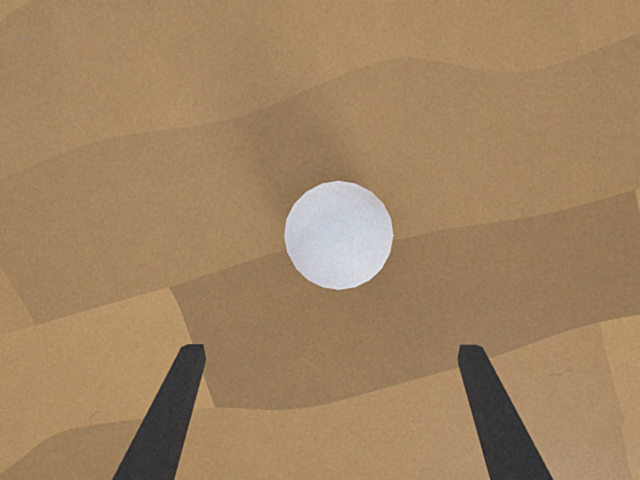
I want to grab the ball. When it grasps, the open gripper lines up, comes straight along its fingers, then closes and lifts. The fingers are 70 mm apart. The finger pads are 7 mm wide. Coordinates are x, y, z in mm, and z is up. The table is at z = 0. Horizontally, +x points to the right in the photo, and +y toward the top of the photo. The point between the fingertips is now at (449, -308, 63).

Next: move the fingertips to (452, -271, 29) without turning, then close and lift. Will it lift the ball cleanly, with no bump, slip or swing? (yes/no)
no

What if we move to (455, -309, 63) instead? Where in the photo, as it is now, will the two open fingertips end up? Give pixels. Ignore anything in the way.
(223, 354) and (477, 355)
